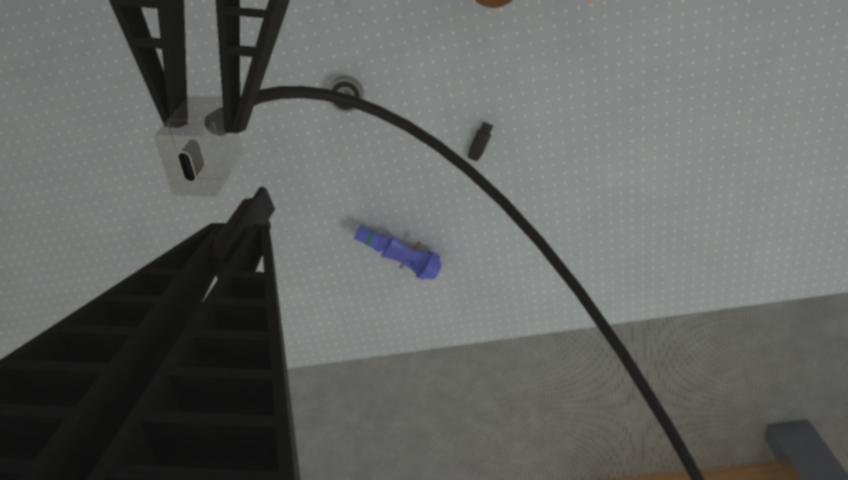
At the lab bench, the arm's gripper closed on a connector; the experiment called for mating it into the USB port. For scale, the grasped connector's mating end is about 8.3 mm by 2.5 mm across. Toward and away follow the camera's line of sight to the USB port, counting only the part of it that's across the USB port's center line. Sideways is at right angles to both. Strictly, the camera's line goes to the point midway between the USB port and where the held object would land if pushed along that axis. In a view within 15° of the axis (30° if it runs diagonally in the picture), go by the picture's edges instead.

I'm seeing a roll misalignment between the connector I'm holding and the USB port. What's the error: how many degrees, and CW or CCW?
11° CCW
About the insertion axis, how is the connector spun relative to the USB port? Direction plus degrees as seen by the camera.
CCW 11°
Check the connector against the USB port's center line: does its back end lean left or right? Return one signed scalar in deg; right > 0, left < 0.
-5
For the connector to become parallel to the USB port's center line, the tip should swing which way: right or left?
Left
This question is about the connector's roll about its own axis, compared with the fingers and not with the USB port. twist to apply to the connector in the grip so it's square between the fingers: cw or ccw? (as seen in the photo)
cw
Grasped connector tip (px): [267, 198]
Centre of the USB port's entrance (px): [186, 167]
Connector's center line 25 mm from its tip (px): [228, 257]
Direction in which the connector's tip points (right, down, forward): [0.16, -0.62, 0.77]
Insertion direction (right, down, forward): [0.05, -0.63, 0.78]
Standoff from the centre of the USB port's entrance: 1.3 mm
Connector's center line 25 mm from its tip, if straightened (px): [239, 258]
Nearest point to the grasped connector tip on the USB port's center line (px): [185, 169]
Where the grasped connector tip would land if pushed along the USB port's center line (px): [268, 196]
